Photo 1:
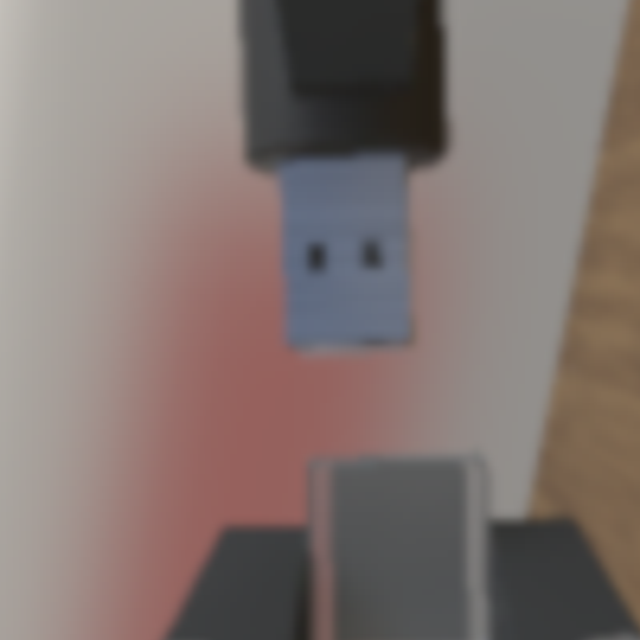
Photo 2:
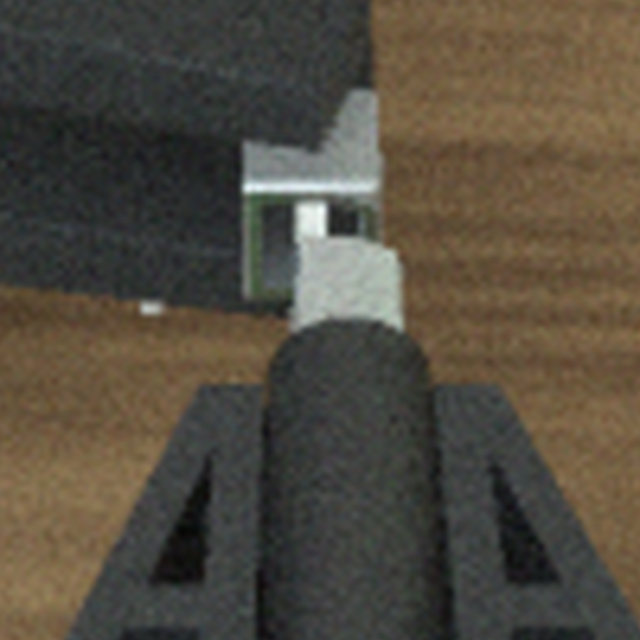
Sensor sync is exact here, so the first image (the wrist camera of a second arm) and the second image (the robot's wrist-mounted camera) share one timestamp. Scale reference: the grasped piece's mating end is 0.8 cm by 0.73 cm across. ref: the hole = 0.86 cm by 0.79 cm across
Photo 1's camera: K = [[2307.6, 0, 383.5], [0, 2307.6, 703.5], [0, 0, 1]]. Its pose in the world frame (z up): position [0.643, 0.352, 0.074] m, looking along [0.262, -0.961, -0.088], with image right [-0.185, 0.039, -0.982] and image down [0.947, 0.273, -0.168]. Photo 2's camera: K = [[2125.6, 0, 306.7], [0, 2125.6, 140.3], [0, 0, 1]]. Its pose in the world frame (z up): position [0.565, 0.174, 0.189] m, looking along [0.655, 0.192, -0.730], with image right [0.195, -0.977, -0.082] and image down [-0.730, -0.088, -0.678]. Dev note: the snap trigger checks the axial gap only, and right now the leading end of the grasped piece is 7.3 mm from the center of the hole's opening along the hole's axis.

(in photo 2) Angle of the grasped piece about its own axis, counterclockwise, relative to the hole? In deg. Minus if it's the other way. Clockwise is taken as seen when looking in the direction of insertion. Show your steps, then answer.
Across its tip, its midline runs from (295, 274) to (393, 281)
Matched to the hole, that would run from (295, 277) to (394, 277)
So it's rolled about 5° clockwise
Answer: -5

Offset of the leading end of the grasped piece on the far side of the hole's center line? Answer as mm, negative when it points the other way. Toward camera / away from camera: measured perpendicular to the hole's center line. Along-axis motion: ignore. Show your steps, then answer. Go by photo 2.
Photo 2: tip at (344, 277), hole at (311, 244)
Photo 1: tip at (353, 349), hole at (396, 459)
Let g be the gap along the axis, d the offset away from photo 2's camera, and s the offset to the right in photo 2
s ≈ 2.5 mm
In photo 2 it looks 2.5 mm out along the axis: 0.62 g + 0.78 d - 0.01 s = 2.5
In photo 1 it looks 7.2 mm out along the axis: 1.0 g - 0.04 s = 7.2
Solving: g = 7.3 mm, d = -2.6 mm
Answer: -2.6

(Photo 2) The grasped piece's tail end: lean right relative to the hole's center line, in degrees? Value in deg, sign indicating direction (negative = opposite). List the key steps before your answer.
Tip at (344, 277)
30 mm back along its center line: (351, 577)
If it were straight, that would be at (354, 580)
The difference has a component of 2.7 px left
At about 15.95 px/mm, that's 2.7 / 15.95 = 0.2 mm
Its tail end leans asin(0.2 / 30) = 0° that way
Answer: 0

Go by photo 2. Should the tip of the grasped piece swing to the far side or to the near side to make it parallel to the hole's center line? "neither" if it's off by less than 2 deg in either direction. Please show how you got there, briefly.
Tip at (344, 277)
30 mm back along its center line: (351, 577)
If it were straight, that would be at (354, 580)
The difference has a component of 3.3 px to the near side
At about 11.06 px/mm, that's 3.3 / 11.06 = 0.3 mm
Its tail end leans asin(0.3 / 30) = 1° that way, so its tip points to the far side
Answer: neither
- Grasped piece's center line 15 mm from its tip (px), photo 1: (345, 117)
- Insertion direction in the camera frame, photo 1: [0.03, 1.00, 0.06]
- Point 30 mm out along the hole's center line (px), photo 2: (314, 526)
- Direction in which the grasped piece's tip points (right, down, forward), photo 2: [0.00, -0.57, 0.82]
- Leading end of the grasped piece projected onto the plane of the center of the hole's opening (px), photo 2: (343, 217)
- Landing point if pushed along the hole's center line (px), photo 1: (356, 461)
